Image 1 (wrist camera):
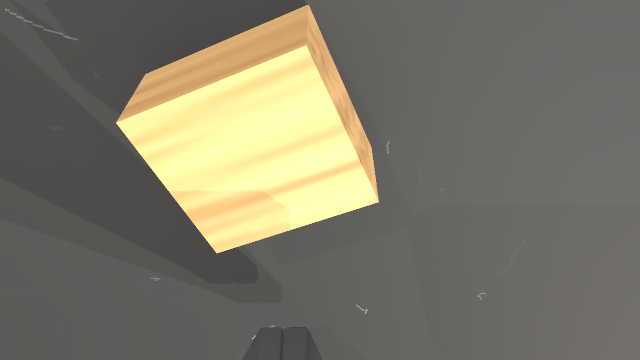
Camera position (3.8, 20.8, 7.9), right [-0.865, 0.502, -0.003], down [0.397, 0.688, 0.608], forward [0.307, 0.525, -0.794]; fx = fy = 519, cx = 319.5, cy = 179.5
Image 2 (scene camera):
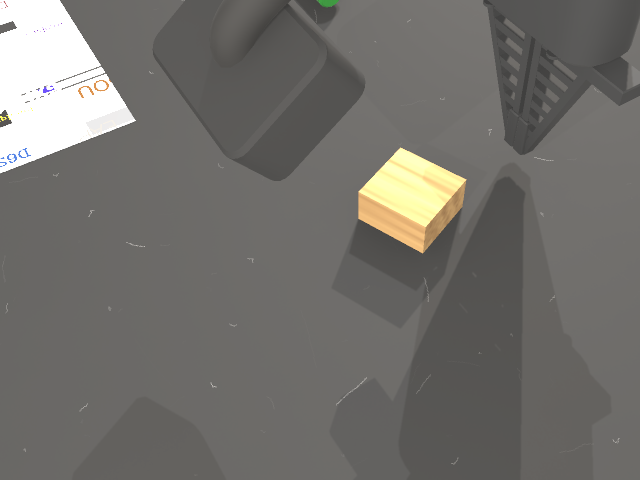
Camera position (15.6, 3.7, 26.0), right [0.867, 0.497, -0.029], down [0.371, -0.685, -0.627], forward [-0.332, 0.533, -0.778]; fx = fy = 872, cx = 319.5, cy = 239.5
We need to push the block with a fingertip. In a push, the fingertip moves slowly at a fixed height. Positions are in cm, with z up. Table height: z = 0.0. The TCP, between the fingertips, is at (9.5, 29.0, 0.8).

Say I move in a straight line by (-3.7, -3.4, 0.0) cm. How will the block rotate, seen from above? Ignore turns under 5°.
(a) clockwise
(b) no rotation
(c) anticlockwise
c
